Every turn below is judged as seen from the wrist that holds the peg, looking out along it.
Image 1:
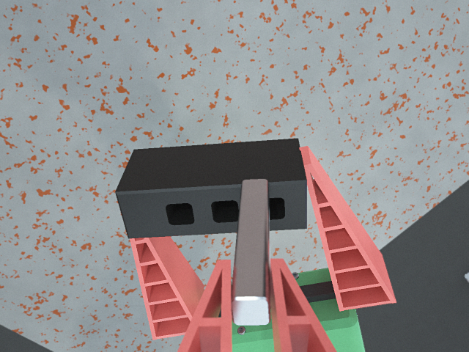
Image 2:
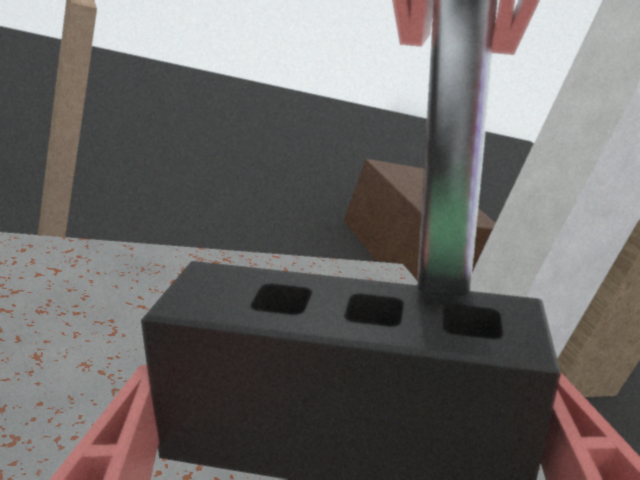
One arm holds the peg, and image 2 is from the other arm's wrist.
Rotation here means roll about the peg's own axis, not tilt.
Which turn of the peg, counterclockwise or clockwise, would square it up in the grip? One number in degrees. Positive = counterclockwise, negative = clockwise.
-4.1
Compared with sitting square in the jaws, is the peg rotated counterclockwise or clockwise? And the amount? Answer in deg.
counterclockwise, 4.1 degrees
